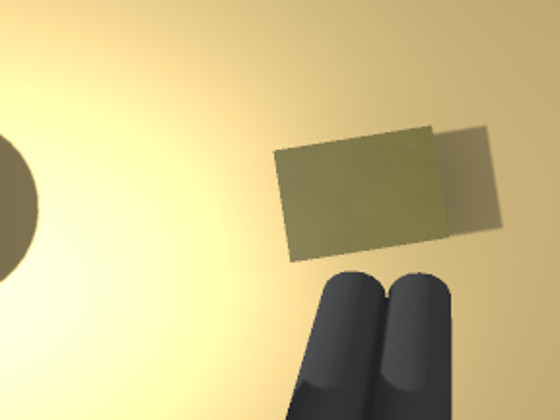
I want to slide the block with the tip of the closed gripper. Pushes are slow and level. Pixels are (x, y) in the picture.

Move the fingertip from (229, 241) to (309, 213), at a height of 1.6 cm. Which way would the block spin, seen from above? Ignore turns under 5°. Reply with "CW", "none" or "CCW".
none
